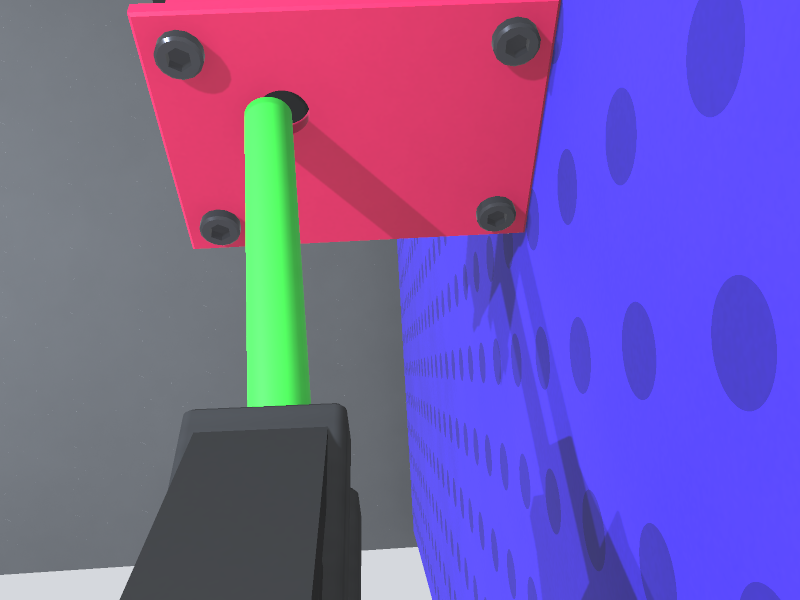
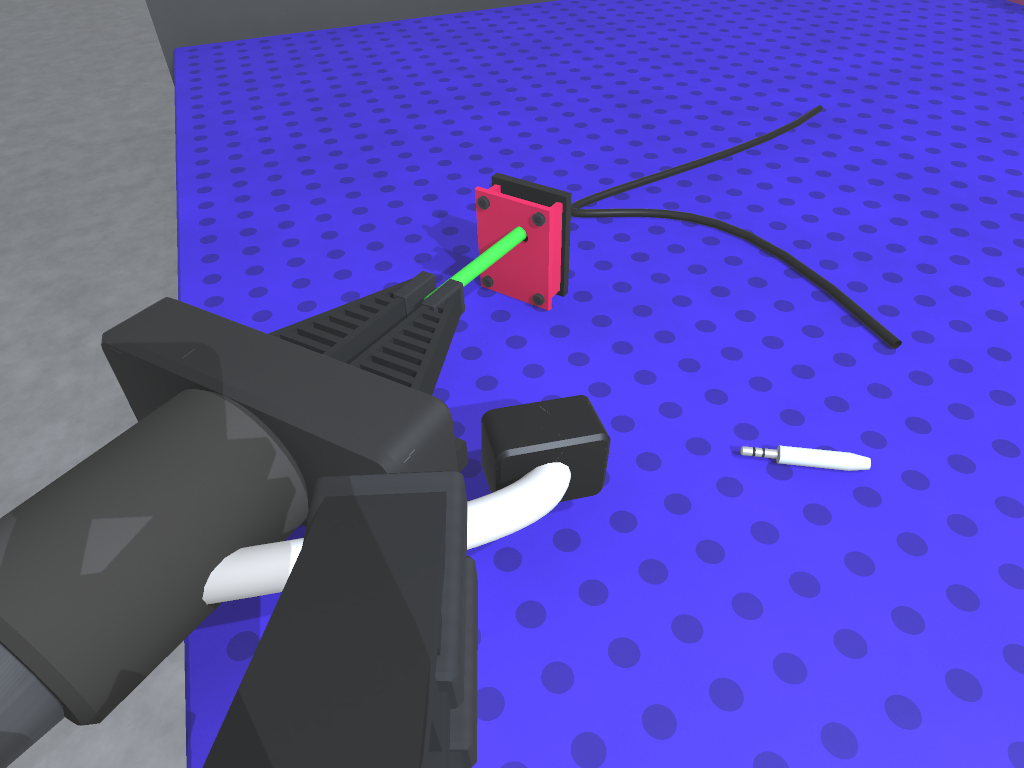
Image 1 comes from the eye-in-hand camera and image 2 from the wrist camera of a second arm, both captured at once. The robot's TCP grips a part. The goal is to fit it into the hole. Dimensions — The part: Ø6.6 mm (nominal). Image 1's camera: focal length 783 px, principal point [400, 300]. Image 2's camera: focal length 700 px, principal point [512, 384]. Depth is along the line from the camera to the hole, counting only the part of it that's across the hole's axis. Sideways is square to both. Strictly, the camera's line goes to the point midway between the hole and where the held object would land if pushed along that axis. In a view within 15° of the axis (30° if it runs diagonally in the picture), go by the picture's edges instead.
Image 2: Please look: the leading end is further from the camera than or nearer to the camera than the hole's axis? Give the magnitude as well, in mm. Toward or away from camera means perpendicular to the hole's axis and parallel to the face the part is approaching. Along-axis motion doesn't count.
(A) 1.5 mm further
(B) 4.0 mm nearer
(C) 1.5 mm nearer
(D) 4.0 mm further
C
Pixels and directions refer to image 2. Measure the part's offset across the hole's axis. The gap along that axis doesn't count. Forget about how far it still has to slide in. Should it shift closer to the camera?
No
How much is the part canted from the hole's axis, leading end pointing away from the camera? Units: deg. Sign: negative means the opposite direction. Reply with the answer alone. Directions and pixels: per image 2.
-6
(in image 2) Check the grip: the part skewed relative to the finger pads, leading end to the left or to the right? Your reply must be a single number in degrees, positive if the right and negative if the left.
+8
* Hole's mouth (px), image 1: [283, 113]
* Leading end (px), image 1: [268, 116]
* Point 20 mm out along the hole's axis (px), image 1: [278, 207]
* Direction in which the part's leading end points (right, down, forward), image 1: [-0.13, -0.79, 0.60]
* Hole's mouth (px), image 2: [521, 236]
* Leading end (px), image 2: [520, 233]
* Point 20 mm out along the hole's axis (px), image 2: [497, 256]
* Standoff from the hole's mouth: 0.5 mm
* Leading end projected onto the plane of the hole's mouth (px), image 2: [521, 232]
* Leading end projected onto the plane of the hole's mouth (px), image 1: [268, 114]
